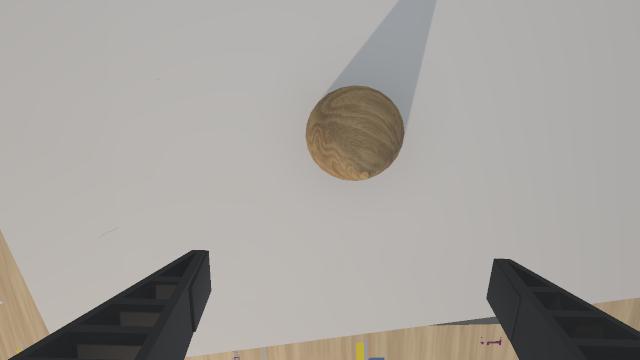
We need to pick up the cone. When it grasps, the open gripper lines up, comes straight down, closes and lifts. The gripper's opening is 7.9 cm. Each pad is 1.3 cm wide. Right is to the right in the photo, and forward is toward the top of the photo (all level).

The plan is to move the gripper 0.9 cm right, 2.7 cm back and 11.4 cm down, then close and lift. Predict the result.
The fingers miss it, and close on air.

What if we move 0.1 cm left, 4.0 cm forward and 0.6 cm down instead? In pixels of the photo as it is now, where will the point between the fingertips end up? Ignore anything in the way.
(347, 130)

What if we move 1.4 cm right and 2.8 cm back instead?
(394, 352)

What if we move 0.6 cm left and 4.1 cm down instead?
(328, 212)

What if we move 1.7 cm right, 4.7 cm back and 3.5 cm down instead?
(386, 329)

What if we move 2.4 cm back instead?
(348, 342)

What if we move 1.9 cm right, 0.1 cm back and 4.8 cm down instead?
(394, 205)

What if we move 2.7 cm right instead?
(446, 276)
